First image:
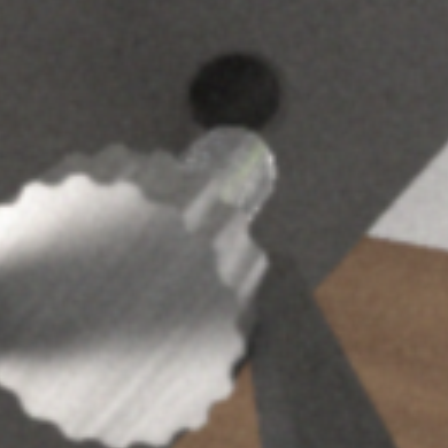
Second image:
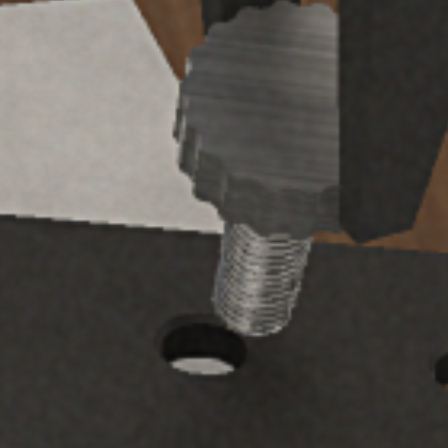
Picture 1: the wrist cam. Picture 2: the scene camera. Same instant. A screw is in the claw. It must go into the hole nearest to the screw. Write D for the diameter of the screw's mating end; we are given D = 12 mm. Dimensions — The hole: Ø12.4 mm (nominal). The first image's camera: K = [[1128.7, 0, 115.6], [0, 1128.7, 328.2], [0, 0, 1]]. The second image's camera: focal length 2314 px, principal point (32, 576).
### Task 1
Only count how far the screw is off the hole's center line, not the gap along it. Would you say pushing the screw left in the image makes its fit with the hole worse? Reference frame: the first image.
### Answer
Yes

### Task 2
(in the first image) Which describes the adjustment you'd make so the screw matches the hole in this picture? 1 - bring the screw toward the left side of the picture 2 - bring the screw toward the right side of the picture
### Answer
2

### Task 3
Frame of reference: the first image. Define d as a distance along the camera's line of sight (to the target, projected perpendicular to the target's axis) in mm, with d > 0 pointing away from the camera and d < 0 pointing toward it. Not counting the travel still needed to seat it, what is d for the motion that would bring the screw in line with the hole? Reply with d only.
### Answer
-6.9

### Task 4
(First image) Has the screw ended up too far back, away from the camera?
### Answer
Yes

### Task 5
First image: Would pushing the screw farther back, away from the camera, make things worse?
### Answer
Yes

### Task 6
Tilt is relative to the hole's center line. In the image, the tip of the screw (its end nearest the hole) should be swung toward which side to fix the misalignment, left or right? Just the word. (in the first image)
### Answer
left

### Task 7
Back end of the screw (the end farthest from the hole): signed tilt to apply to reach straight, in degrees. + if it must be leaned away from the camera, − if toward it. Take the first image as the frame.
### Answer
15°
